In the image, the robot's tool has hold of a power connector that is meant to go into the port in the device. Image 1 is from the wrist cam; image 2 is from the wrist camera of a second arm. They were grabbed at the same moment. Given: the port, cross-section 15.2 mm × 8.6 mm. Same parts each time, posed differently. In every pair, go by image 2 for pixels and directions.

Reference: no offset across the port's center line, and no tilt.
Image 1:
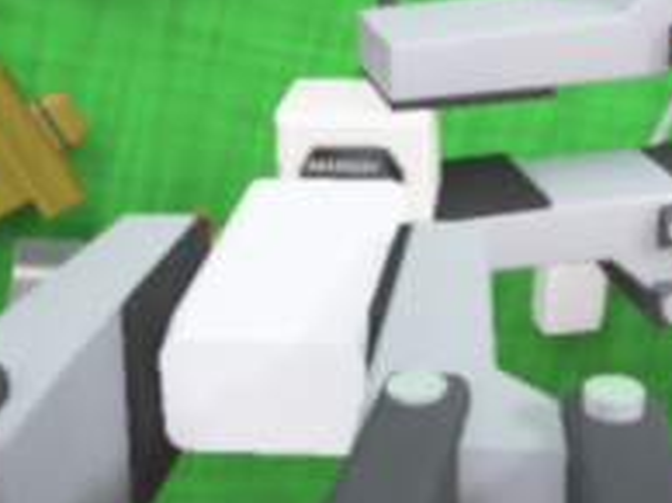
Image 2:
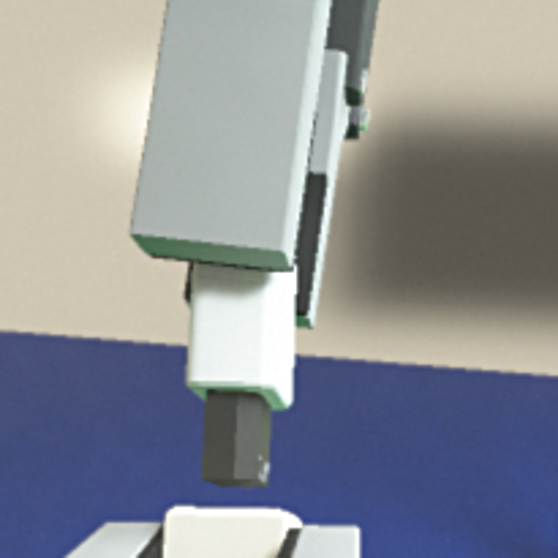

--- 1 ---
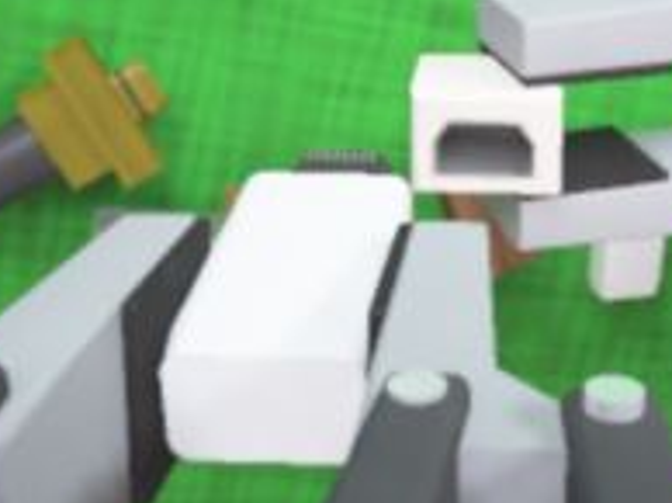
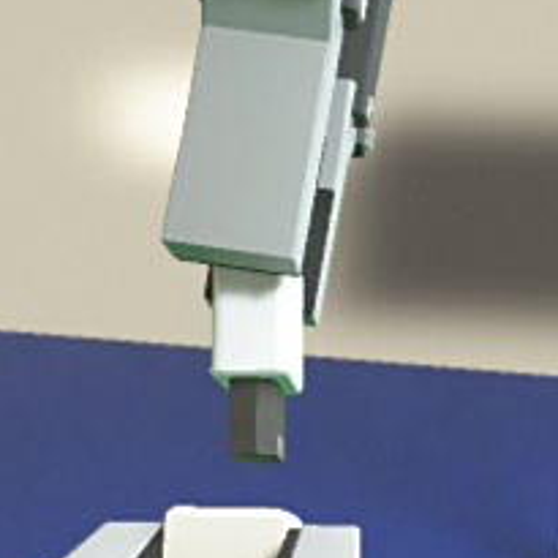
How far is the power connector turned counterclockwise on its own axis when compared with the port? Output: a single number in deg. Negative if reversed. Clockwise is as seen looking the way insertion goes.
0

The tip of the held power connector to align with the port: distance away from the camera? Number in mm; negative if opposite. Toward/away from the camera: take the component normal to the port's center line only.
-19.6

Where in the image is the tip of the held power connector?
[257, 459]

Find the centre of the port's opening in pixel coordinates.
[235, 512]

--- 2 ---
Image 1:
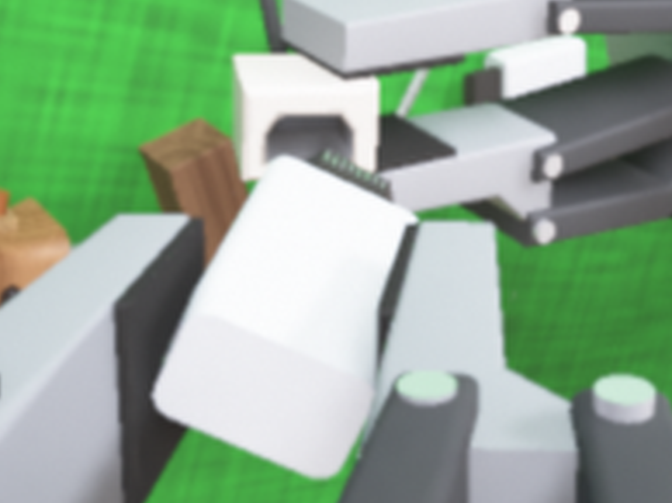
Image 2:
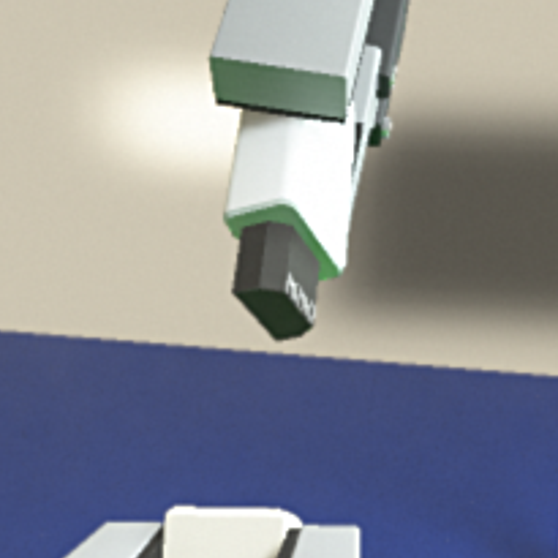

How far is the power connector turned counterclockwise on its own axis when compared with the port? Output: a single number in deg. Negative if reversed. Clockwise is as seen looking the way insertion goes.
-22

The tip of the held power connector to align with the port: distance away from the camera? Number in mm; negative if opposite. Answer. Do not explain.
0.9

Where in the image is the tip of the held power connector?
[276, 315]

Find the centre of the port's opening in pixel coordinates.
[235, 512]

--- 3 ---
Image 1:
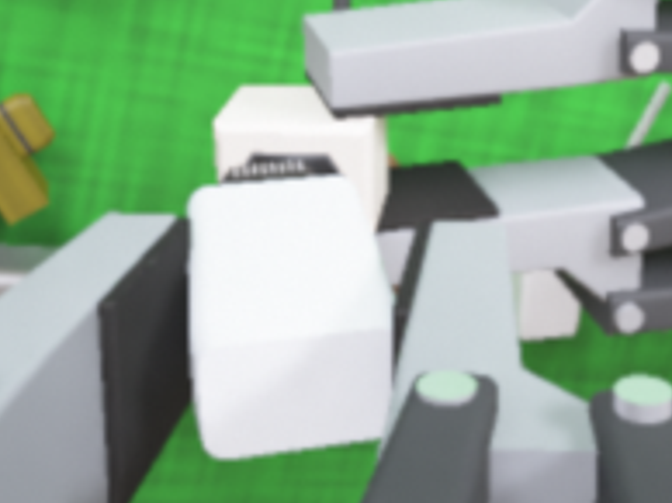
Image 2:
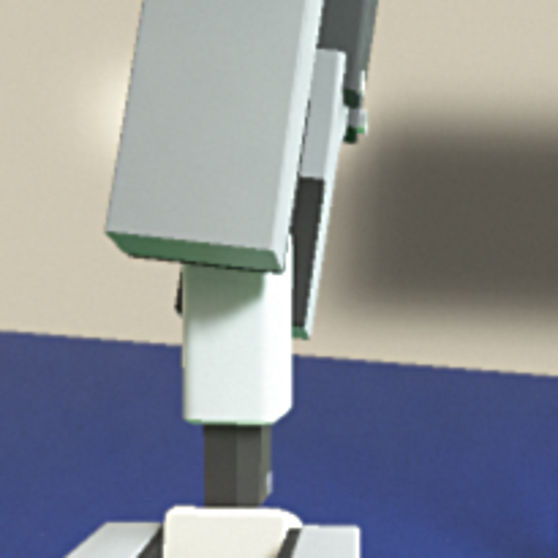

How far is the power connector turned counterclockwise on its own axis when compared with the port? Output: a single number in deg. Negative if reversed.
0

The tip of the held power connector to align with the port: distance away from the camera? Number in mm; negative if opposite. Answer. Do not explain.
-2.9

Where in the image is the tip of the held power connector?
[239, 500]

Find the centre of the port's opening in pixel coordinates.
[235, 512]

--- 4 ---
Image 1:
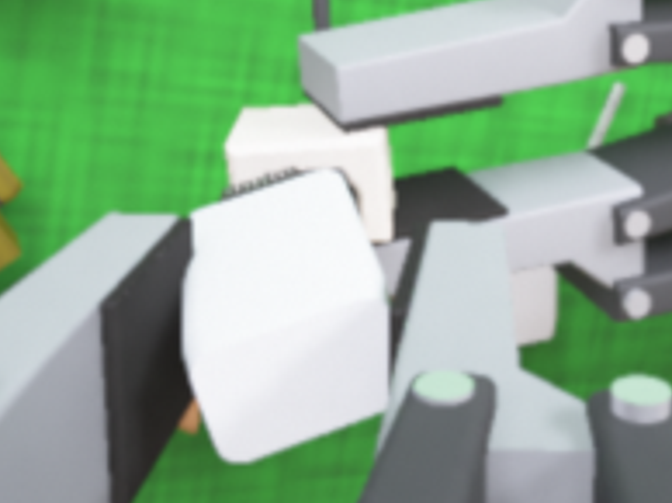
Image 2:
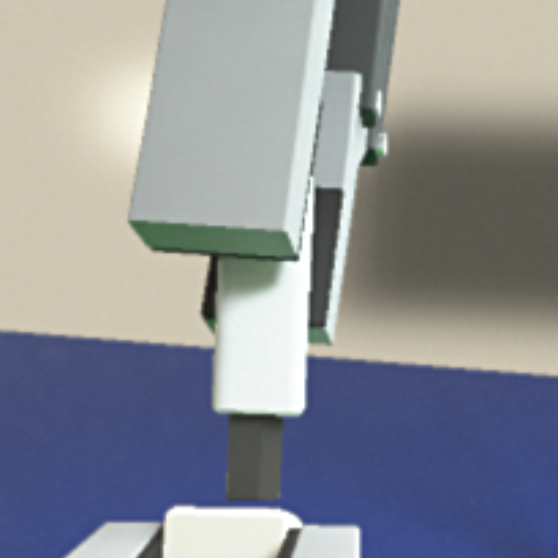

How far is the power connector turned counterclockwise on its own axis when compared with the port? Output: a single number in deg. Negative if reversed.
11

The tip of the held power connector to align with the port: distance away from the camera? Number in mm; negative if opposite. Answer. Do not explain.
-5.0

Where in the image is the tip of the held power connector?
[251, 494]

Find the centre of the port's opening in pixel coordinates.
[235, 512]

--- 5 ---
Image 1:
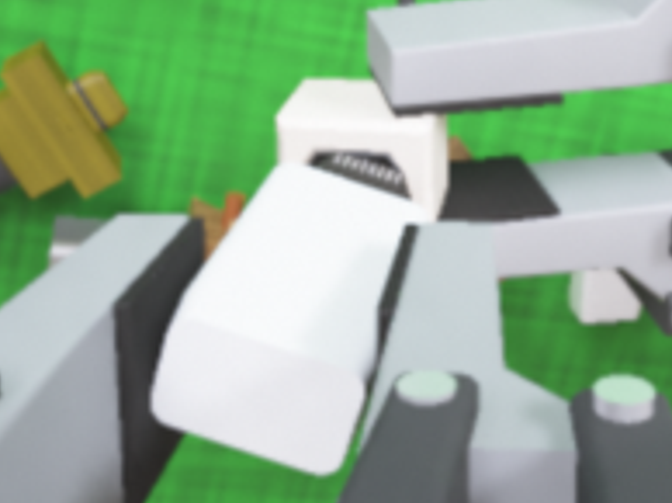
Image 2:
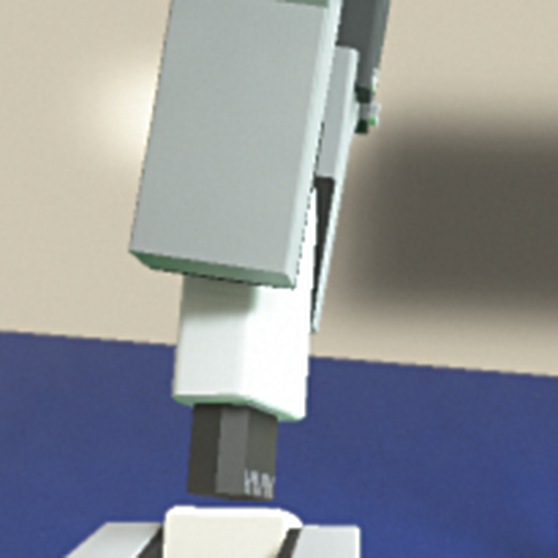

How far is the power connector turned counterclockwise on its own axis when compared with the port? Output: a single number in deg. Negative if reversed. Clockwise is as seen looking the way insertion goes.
-17

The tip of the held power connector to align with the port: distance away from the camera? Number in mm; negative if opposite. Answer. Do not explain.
2.1

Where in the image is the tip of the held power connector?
[233, 498]

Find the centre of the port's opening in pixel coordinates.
[235, 512]
